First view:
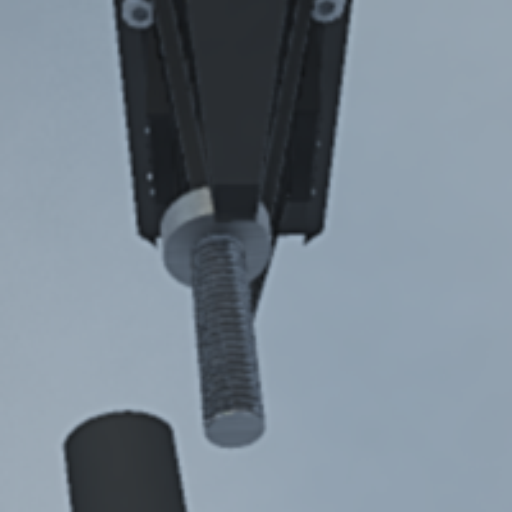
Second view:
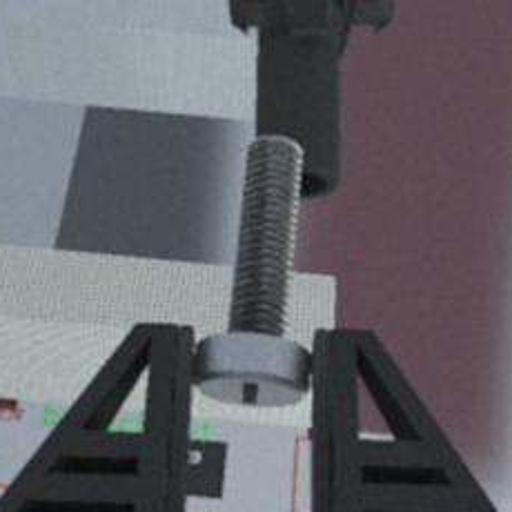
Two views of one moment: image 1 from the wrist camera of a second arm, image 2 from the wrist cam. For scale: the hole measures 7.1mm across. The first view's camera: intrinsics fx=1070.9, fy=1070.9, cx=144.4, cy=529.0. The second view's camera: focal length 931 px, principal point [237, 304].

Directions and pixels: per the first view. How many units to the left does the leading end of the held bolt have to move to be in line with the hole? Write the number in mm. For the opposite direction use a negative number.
+10.7

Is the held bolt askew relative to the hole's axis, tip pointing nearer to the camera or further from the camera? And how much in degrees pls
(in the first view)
nearer, 5°

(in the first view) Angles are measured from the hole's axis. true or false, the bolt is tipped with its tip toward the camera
true

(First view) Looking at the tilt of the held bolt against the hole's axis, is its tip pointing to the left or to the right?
left

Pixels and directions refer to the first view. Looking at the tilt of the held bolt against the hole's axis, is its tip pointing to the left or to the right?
left

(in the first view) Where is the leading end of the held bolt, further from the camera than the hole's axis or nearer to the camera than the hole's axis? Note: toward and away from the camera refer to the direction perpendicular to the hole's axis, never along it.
further
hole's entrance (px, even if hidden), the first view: [118, 438]
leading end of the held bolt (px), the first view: [234, 432]
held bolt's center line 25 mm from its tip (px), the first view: [215, 237]
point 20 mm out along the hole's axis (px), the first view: [93, 265]
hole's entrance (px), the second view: [296, 184]
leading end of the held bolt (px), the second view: [275, 148]
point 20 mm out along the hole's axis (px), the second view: [294, 351]
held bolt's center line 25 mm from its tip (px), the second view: [251, 375]
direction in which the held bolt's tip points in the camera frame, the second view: [0.10, -0.93, 0.35]
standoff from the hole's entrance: 0.5 mm
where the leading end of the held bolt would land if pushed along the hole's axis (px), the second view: [275, 144]
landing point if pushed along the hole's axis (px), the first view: [235, 436]

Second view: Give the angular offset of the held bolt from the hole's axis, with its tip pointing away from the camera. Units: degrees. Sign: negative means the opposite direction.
+5

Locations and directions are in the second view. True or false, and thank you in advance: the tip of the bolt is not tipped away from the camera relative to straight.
False
